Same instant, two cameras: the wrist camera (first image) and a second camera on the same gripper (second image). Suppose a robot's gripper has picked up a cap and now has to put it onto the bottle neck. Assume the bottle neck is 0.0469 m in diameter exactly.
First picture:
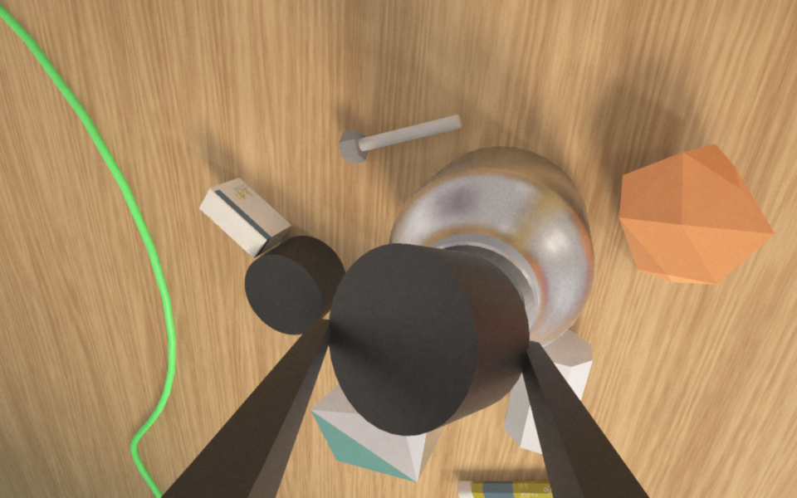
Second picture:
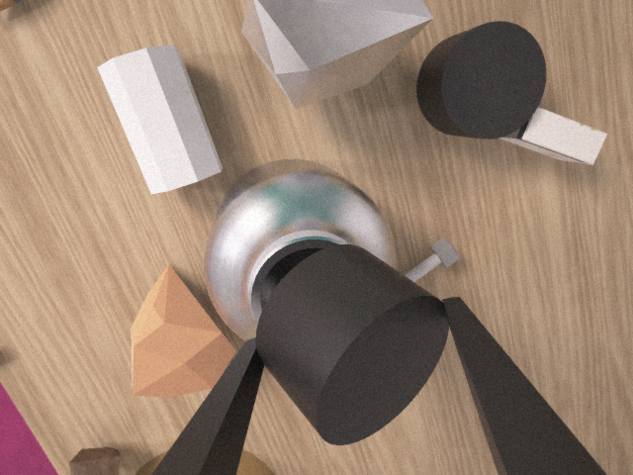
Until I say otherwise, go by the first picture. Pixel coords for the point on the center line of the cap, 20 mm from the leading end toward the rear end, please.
(418, 333)
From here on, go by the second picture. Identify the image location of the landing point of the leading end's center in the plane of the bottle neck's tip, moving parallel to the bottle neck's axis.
(315, 293)
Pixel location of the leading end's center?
(322, 312)
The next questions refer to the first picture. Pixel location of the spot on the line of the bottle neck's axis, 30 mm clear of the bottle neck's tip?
(450, 351)
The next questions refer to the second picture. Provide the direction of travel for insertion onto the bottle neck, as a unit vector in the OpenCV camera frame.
[-0.14, -0.27, 0.95]
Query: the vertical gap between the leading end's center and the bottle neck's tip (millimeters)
16.2
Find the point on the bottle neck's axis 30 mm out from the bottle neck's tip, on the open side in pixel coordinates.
(325, 337)
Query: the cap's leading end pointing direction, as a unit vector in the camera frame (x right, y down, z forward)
[-0.58, -0.43, 0.69]
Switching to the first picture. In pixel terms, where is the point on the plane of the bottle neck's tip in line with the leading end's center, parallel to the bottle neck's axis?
(463, 305)
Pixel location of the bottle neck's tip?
(468, 304)
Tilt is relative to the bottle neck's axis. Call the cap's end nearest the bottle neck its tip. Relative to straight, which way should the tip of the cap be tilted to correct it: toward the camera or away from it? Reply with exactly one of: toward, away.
toward
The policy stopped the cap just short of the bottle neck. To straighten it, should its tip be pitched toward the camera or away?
Its tip should be pitched toward the camera.
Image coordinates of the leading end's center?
(453, 329)
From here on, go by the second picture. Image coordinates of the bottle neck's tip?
(312, 297)
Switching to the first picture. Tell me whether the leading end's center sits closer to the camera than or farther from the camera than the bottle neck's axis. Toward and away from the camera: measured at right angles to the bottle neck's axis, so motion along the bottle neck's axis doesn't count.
farther
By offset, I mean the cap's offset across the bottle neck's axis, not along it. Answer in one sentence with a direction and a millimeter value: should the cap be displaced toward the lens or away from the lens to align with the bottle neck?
It should be displaced 1.6 mm toward the lens.
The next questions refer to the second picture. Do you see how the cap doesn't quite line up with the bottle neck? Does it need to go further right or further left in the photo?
It needs to go further left.
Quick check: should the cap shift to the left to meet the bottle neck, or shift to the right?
It should shift to the left.
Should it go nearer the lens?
No
